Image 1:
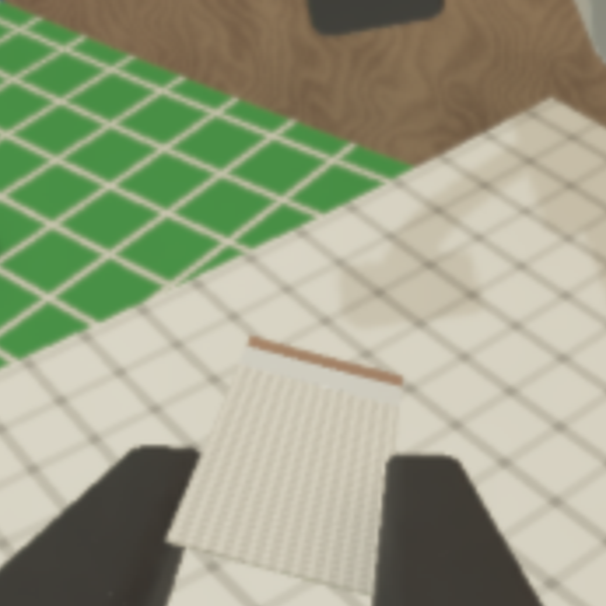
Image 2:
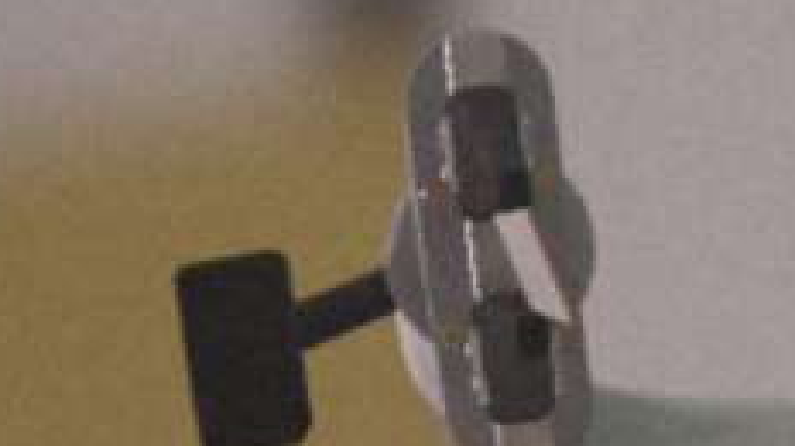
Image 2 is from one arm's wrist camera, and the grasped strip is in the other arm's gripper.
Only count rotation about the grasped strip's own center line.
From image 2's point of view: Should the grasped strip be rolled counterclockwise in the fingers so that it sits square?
No
